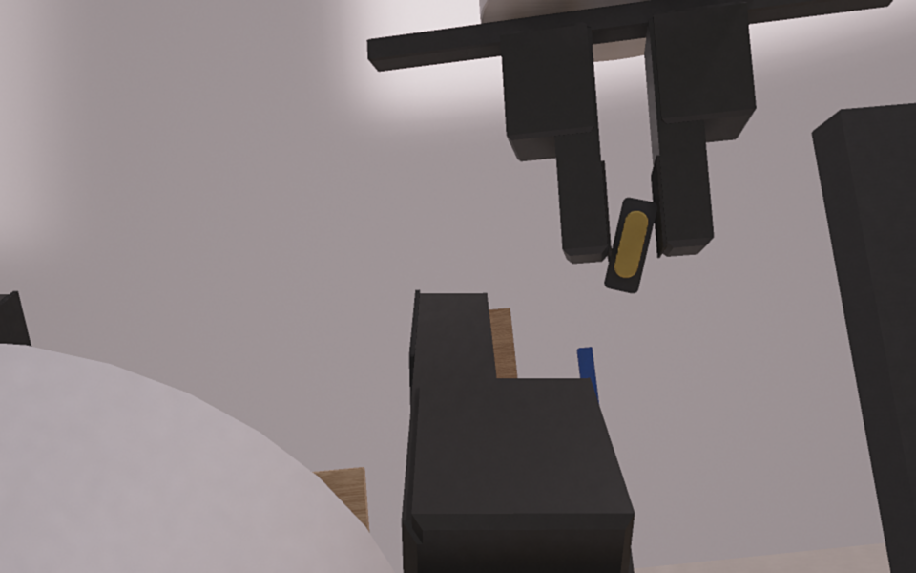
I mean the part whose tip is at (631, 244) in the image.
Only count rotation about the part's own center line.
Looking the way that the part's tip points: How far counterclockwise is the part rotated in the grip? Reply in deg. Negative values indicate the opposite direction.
17
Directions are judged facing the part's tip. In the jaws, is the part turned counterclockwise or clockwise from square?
Clockwise
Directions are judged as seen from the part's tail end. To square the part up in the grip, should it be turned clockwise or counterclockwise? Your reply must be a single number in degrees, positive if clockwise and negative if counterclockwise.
17
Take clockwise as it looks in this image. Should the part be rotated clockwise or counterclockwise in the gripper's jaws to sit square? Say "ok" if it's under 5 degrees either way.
Counterclockwise
